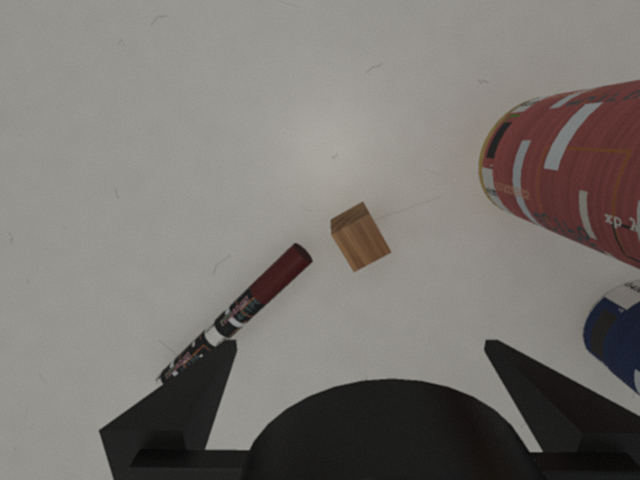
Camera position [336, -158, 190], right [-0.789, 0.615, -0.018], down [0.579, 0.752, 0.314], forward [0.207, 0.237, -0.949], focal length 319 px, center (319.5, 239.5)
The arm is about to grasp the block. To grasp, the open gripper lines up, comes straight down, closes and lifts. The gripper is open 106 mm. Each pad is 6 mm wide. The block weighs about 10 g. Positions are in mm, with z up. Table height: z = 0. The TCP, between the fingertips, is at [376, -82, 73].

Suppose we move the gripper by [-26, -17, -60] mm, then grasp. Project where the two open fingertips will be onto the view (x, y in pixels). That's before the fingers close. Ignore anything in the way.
[276, 238] and [460, 236]

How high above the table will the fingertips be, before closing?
13 mm

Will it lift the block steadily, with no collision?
Yes.
